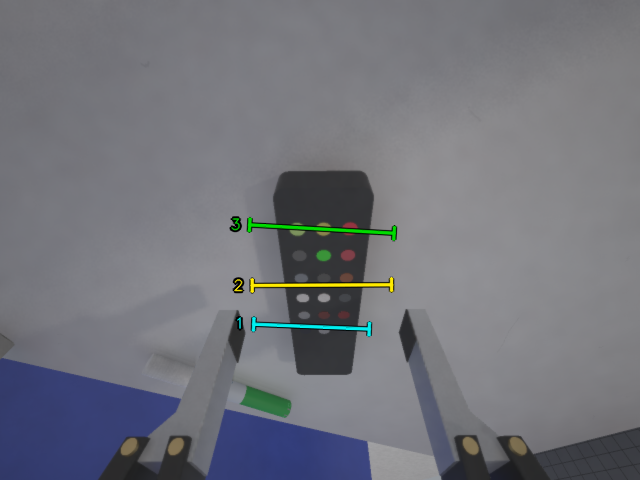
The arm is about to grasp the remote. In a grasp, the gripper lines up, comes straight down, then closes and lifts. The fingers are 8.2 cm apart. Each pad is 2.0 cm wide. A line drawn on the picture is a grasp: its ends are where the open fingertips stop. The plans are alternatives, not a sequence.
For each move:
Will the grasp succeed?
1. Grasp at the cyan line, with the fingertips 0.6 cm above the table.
Yes.
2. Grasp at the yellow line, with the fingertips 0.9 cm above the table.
Yes.
